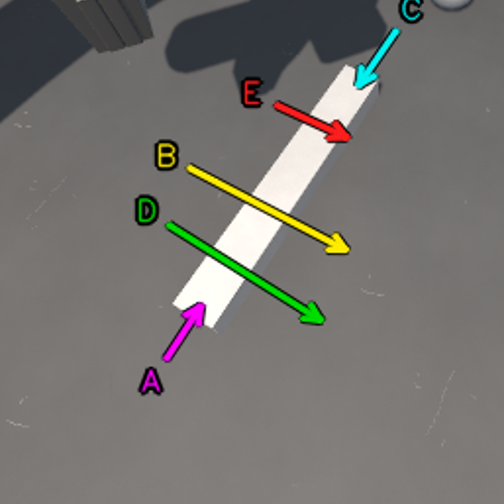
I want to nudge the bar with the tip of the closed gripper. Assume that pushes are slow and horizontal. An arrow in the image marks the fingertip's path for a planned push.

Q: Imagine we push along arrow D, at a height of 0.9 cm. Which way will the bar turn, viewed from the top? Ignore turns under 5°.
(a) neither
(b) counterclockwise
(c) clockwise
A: b
